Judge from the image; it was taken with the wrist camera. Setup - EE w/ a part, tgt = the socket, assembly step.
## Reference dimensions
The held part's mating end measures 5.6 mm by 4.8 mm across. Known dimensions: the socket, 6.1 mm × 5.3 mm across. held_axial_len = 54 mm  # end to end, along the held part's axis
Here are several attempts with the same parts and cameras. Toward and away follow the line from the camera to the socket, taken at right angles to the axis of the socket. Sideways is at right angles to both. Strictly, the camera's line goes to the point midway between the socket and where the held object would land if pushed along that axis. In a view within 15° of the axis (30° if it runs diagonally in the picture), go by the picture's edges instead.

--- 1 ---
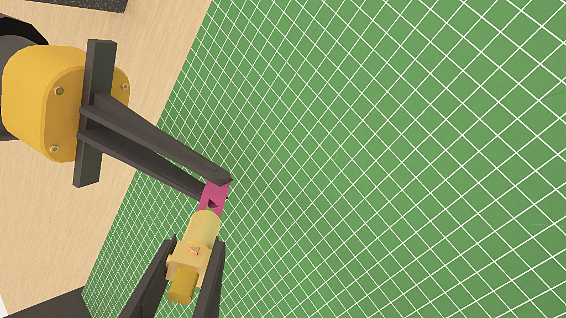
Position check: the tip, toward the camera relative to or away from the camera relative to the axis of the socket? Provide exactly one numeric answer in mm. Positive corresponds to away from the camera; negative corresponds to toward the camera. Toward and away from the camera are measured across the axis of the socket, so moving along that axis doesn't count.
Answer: 0
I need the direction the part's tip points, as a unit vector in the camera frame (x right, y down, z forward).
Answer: [0.00, -0.38, 0.92]

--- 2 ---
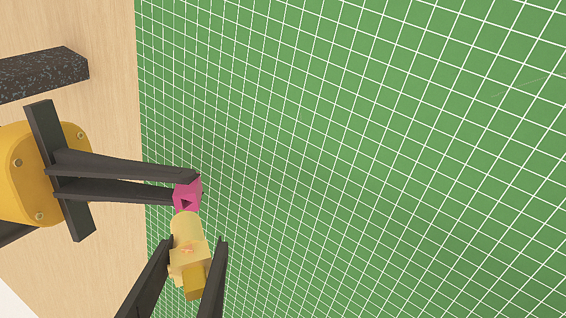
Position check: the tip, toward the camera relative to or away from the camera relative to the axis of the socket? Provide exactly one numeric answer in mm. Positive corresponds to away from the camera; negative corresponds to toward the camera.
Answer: -3
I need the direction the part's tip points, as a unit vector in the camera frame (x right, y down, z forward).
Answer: [-0.30, -0.35, 0.88]

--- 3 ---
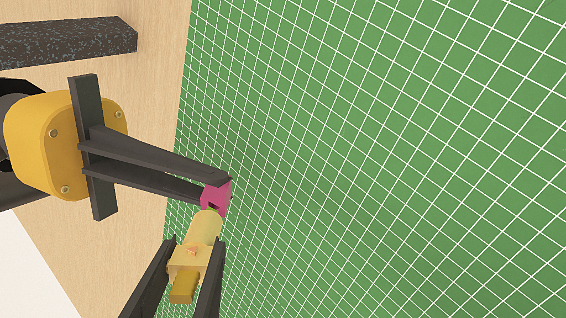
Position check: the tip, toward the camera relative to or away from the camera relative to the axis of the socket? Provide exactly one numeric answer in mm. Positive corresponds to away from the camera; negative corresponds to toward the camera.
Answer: 0
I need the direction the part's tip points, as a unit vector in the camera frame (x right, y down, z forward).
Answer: [0.01, -0.40, 0.92]

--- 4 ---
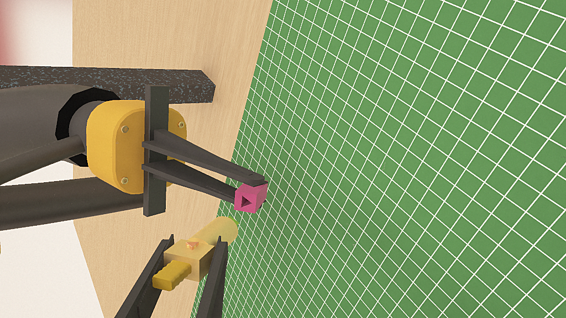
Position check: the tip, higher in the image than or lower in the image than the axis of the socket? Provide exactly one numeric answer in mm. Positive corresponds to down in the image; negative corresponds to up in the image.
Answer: 2
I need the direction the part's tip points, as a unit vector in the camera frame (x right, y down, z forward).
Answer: [0.30, -0.21, 0.93]
